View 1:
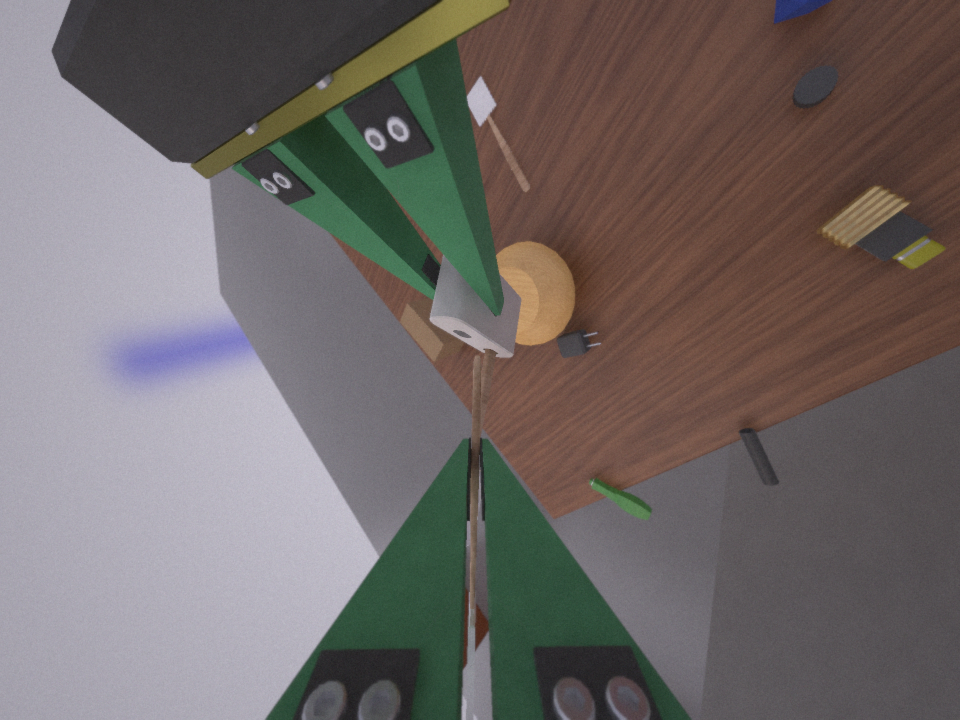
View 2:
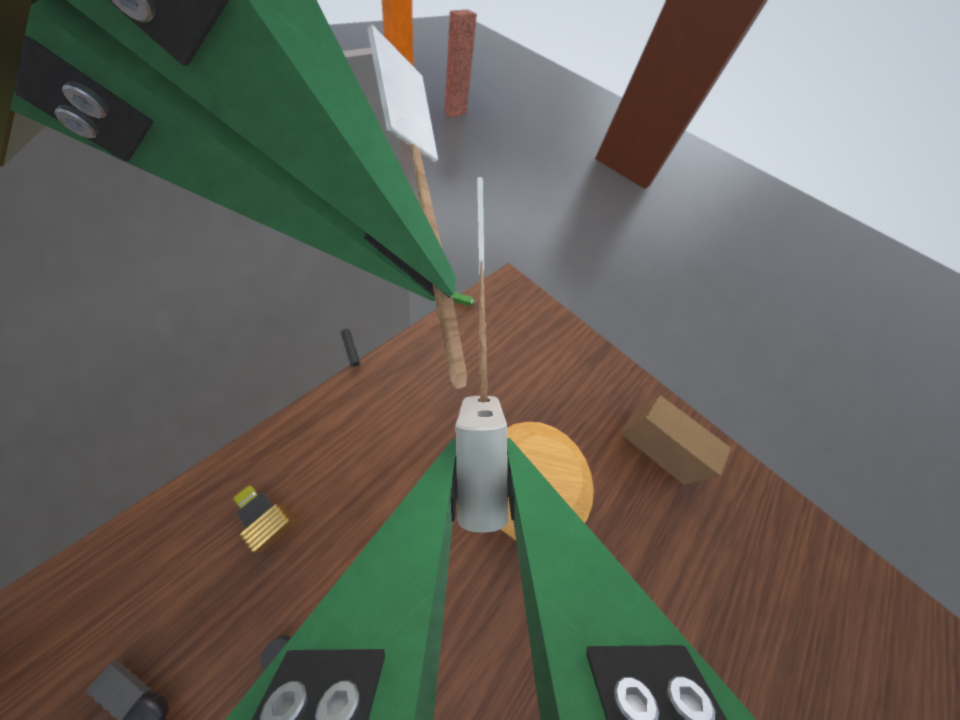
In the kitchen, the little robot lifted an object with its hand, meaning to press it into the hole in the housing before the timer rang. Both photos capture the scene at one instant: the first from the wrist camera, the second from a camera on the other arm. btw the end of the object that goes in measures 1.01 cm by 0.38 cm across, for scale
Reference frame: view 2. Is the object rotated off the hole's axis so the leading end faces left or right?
Right
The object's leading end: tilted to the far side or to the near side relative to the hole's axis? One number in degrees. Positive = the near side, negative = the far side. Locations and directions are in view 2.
0
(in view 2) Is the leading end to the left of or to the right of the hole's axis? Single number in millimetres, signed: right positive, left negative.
-10.1
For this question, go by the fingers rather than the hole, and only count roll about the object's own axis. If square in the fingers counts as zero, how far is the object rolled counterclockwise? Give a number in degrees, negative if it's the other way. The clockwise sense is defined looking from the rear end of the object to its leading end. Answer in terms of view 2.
0
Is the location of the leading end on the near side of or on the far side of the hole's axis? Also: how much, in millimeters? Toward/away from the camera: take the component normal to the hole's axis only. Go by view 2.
Far side, 2.2 mm
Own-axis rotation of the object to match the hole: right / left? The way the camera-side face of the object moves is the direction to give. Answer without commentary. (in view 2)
Right
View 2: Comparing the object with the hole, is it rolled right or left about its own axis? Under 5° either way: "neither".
Left
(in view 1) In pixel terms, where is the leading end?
(477, 357)
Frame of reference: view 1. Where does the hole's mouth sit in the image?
(462, 334)
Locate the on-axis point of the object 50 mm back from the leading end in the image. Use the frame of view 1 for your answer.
(475, 463)
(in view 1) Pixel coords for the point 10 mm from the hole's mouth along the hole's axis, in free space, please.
(458, 352)
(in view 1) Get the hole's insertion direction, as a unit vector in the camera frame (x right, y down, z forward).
[0.17, -0.96, 0.21]
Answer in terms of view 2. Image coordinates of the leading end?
(460, 387)
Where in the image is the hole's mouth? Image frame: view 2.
(484, 413)
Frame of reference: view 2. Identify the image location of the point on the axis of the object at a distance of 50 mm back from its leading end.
(439, 273)
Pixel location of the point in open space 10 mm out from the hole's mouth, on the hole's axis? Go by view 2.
(484, 390)
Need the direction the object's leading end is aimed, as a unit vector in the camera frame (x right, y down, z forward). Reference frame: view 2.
[0.19, 0.98, 0.02]
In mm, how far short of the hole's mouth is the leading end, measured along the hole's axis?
11.2 mm
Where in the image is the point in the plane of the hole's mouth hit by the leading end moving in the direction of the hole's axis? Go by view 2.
(461, 413)
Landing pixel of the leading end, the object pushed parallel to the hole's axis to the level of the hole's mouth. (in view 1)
(481, 335)
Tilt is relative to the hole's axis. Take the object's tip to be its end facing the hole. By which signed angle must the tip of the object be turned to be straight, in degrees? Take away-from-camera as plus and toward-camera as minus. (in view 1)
-5°
